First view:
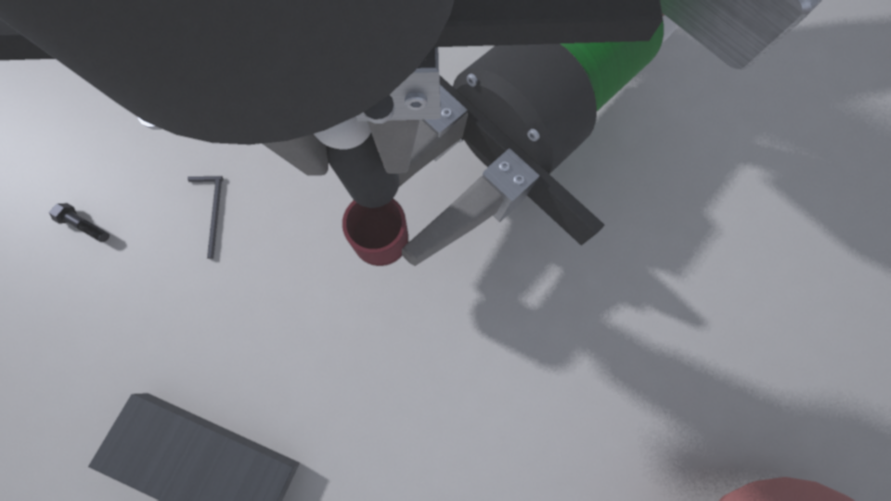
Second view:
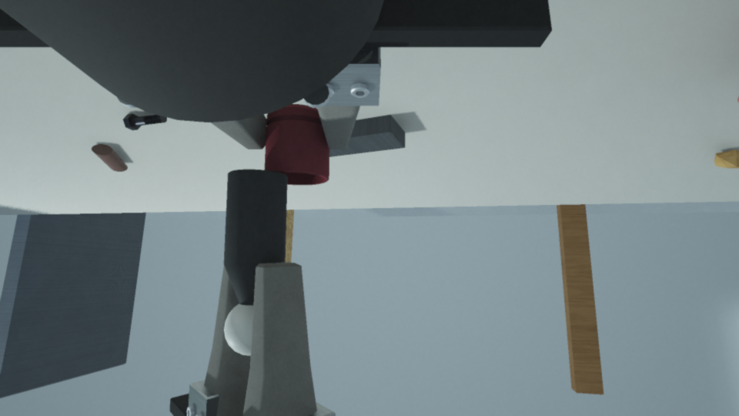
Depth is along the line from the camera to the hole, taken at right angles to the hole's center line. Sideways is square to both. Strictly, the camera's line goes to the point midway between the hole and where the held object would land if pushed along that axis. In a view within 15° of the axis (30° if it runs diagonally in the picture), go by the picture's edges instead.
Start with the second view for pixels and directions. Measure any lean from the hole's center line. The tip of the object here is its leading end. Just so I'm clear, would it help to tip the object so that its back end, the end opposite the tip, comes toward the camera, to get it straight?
Yes
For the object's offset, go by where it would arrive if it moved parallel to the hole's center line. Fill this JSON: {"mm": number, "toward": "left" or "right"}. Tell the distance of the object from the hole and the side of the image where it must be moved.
{"mm": 13.5, "toward": "right"}
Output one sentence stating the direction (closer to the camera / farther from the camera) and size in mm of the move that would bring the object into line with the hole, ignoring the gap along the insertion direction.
Move it 7.2 mm farther from the camera.
